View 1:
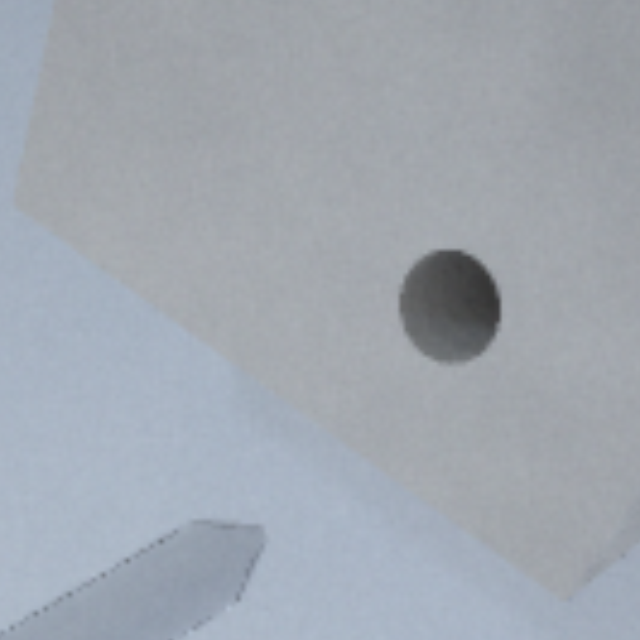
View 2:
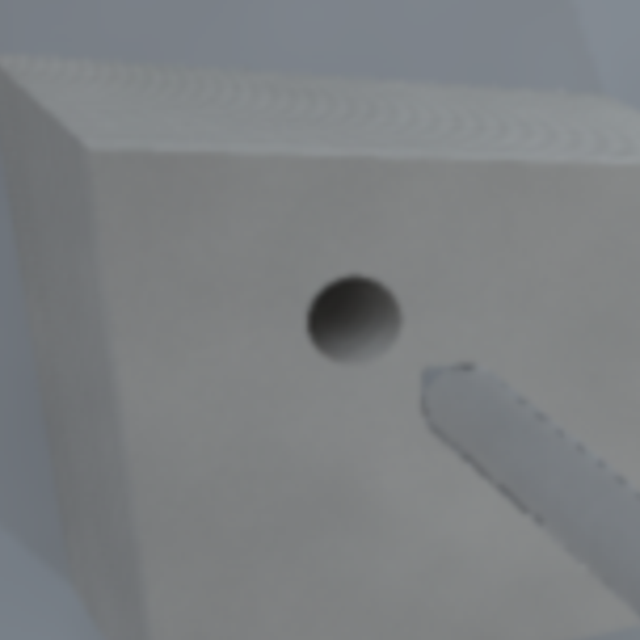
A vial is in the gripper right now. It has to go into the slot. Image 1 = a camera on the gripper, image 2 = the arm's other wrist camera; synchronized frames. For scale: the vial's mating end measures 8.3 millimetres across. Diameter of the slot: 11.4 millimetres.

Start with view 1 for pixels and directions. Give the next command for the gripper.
Move the vial 9.6 mm up in the image and 2.9 mm toward the camera. Then push it straight in.
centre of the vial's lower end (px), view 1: (258, 534)
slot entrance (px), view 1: (448, 308)
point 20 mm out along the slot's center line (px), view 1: (336, 368)
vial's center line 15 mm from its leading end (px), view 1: (152, 599)
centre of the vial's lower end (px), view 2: (430, 376)
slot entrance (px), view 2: (355, 321)
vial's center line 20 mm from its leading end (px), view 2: (524, 454)
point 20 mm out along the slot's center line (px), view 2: (425, 380)
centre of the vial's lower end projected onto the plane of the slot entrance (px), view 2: (294, 262)
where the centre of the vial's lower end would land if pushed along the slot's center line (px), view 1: (469, 405)

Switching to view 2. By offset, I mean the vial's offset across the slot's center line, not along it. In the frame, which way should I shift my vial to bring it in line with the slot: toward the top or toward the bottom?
bottom

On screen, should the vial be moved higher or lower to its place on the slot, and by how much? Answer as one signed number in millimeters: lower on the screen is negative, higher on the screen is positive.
-9.1 mm
